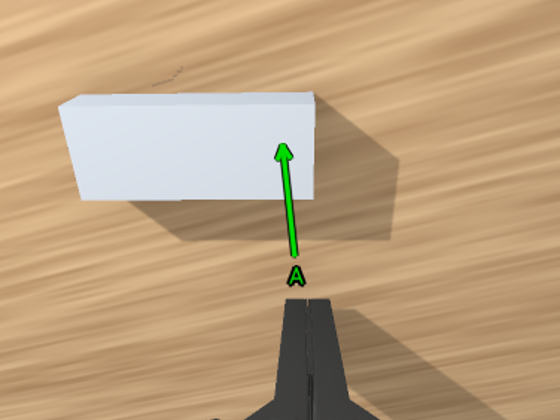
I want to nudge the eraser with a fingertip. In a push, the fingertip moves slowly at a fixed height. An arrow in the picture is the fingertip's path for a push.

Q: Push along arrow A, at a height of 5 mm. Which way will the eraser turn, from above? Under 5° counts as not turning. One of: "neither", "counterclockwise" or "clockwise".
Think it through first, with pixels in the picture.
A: The push goes from (294, 255) to (282, 146).
In the picture, it goes mostly up.
The center of mass is at (196, 146).
The push's line passes right of the center of mass.
Pushing up, right of the center of mass, turns it counterclockwise.
Answer: counterclockwise
